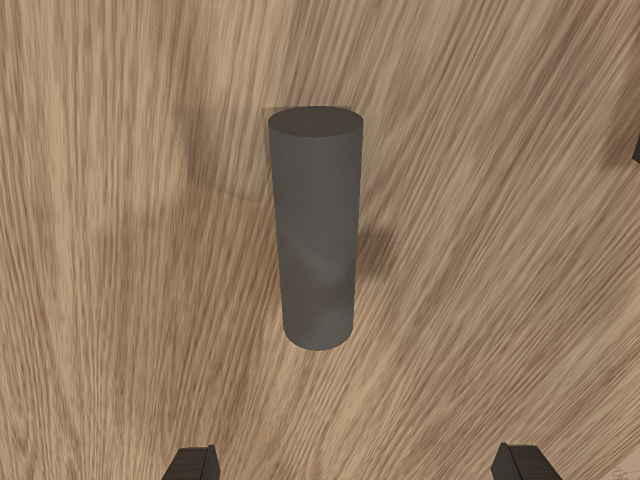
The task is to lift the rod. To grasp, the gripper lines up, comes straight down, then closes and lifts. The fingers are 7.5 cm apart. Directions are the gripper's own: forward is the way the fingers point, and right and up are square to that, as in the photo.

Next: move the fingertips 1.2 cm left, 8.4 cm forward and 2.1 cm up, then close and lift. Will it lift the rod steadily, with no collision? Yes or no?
No
